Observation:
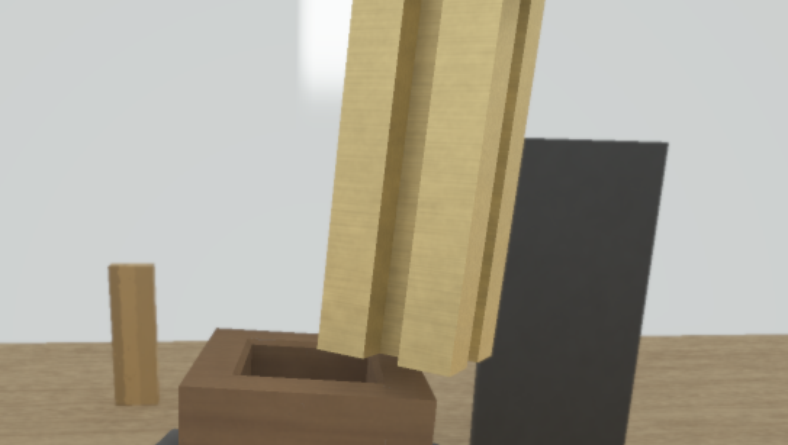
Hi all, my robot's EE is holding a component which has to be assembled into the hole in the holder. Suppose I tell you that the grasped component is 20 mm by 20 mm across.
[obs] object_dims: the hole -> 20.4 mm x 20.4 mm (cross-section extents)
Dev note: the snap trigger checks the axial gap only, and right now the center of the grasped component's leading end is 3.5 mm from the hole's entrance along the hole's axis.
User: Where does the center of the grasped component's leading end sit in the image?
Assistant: (407, 352)
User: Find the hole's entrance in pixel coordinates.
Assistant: (309, 358)
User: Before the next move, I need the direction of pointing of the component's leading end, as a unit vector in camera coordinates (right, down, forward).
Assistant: [-0.10, 0.97, 0.20]
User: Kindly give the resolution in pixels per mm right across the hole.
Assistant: 6.2
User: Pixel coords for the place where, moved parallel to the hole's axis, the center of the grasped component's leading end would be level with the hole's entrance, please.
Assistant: (405, 374)
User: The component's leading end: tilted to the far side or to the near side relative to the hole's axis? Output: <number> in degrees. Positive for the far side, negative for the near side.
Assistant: -3
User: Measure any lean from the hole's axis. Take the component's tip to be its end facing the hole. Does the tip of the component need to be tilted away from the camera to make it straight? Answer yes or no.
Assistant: yes
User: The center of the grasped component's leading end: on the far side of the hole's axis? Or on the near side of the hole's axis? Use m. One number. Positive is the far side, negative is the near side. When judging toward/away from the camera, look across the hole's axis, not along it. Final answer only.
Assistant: -0.0049
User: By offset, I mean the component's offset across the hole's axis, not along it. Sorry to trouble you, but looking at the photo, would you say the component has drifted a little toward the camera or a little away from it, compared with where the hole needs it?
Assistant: toward
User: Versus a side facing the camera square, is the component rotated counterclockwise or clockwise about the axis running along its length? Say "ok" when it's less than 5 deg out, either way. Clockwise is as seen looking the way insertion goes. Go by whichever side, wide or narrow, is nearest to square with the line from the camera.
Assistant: clockwise
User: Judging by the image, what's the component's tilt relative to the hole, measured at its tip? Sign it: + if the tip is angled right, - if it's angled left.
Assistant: -2°
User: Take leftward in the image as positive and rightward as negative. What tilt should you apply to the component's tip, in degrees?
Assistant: -2°
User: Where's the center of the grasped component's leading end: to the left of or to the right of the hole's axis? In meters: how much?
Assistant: right, 0.0150 m
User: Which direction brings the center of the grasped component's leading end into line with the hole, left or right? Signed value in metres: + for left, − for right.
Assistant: 0.0150
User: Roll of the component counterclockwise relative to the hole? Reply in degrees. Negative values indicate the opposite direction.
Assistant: -30
